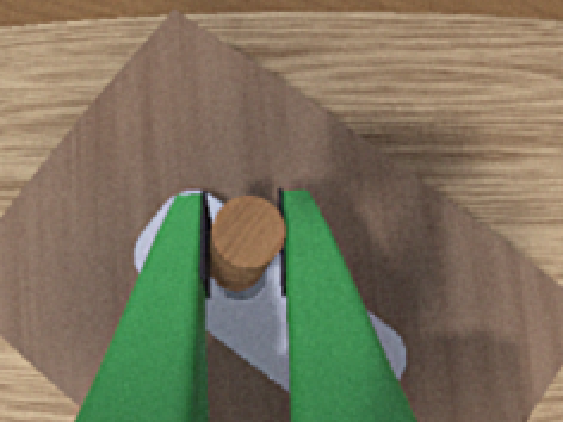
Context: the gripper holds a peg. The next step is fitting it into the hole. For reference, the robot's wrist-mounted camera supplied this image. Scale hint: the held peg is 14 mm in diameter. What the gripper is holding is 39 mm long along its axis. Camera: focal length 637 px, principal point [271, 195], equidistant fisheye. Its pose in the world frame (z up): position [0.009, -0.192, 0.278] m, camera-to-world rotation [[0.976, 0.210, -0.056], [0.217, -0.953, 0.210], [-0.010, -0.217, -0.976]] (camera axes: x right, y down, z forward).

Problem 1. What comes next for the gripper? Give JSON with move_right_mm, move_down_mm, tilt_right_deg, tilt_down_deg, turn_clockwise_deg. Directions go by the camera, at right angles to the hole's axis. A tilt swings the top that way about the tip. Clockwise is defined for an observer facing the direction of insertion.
{"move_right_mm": -0.4, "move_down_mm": 0.2, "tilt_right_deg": -7, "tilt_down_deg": 3, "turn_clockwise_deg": 0}

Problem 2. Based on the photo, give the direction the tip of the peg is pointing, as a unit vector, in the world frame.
[-0.11, -0.08, -0.99]

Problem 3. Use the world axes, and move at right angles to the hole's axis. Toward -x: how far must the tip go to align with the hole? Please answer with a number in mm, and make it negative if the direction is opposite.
0.4

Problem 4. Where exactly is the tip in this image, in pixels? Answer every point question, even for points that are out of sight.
[236, 263]

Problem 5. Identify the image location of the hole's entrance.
[241, 275]

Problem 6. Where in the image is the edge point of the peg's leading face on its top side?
[236, 236]

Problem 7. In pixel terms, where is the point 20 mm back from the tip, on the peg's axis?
[241, 249]

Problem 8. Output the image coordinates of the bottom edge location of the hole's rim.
[240, 300]

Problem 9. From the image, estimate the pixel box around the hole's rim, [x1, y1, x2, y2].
[215, 250, 266, 300]

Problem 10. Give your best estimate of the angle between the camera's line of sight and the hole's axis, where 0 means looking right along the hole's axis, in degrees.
6

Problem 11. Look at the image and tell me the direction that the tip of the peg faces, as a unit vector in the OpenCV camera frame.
[-0.12, 0.27, 0.96]

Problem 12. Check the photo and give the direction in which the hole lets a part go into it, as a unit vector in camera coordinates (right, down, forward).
[0.01, 0.22, 0.98]

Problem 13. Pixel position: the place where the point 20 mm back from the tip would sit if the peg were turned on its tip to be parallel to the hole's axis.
[230, 253]

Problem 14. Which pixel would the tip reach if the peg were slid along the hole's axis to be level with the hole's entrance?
[242, 274]
